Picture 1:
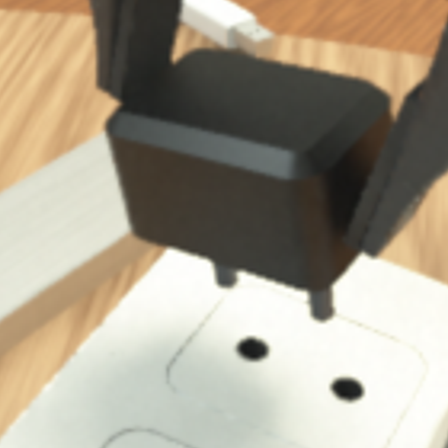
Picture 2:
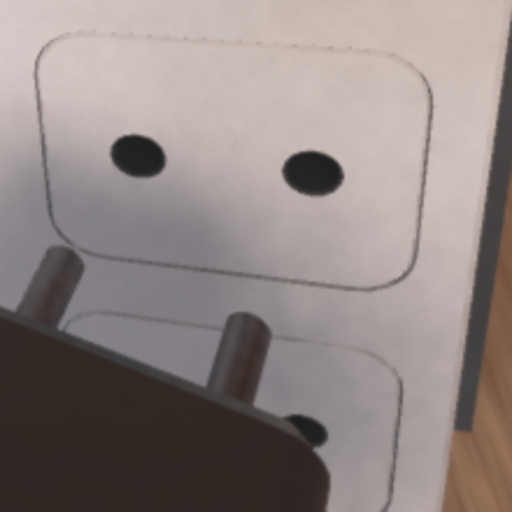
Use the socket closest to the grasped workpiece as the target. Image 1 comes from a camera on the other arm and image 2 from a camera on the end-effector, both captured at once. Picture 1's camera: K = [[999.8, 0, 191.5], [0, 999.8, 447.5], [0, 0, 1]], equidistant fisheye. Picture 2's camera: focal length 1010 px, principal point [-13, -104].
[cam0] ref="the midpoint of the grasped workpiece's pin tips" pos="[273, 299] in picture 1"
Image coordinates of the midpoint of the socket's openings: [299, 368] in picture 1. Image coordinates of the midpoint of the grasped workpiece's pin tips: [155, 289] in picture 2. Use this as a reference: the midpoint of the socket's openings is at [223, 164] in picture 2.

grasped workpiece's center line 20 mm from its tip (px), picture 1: [260, 203]
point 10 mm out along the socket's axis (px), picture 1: [306, 329]
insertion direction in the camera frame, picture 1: [-0.03, 0.62, 0.78]
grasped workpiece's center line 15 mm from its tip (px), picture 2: [103, 421]
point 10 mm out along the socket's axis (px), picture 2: [216, 230]
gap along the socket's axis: 16 mm
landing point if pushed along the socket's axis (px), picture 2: [173, 177]
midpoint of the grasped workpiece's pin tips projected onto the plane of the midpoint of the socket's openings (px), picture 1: [265, 365]
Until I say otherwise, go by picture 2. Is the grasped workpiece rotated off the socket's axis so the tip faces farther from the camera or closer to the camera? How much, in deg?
5° closer
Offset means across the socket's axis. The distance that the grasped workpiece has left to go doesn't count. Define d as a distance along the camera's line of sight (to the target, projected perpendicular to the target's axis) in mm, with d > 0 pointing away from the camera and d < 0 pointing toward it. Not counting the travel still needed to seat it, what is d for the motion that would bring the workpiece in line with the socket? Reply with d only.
-3
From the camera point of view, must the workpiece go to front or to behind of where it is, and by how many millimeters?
To front, 3 mm
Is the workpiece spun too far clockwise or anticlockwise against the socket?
clockwise
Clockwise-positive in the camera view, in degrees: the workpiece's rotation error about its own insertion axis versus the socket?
6°
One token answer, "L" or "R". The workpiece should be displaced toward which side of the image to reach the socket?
R
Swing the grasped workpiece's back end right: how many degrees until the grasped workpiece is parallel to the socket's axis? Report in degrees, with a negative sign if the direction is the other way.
10
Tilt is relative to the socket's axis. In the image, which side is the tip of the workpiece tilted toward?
Right
